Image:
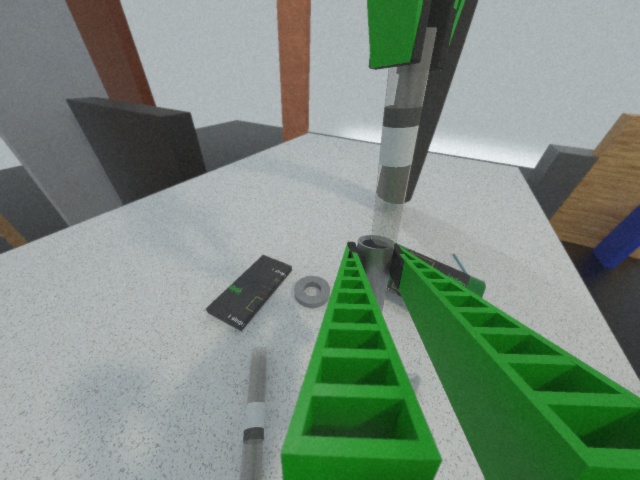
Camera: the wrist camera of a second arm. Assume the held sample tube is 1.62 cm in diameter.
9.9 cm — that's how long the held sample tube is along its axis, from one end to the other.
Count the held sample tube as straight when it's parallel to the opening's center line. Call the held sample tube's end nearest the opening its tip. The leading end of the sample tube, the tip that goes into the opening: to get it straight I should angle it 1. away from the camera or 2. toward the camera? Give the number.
2
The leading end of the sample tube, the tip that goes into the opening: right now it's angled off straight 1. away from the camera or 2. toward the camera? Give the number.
1
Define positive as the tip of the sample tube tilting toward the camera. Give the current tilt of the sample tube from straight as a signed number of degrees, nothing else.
-12
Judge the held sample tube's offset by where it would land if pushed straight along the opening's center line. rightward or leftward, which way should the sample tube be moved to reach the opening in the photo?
leftward
